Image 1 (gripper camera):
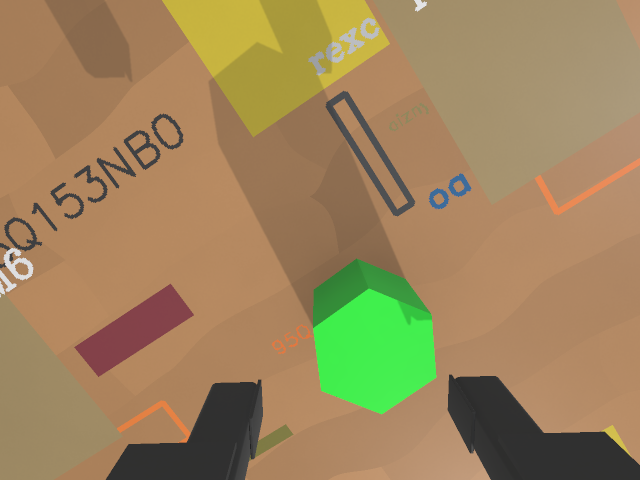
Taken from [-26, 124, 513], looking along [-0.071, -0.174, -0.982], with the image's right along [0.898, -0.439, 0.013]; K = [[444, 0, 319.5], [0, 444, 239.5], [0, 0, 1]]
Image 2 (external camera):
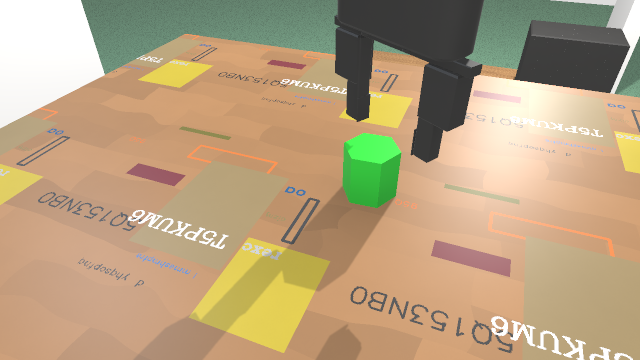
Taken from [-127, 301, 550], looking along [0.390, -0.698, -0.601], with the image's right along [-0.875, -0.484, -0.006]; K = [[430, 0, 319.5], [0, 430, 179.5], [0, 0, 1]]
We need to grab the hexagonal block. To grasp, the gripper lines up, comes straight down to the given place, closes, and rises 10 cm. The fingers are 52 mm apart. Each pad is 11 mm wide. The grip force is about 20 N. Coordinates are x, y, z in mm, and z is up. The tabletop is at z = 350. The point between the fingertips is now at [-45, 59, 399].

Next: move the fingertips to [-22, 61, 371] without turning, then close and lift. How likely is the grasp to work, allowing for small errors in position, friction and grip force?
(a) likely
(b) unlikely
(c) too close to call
b

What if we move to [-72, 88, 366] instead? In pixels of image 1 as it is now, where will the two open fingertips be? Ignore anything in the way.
[165, 310] and [316, 306]

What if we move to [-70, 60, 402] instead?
[178, 436] and [366, 431]
